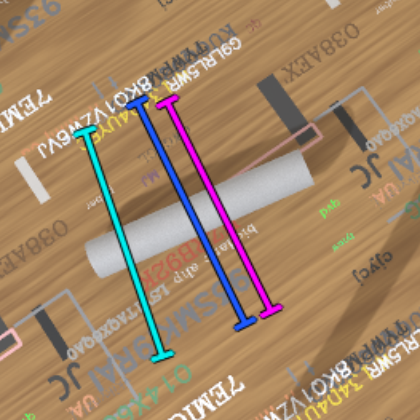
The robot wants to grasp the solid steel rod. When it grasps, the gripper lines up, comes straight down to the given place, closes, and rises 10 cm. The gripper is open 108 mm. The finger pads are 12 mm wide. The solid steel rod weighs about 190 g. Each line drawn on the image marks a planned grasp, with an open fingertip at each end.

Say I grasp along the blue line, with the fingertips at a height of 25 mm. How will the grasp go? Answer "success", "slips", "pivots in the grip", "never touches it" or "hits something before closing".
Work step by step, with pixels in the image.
Open fingertips: (137, 102) and (245, 323)
Way in: clear.
Between the pads: nothing. They close 8 mm short of it.
Answer: never touches it
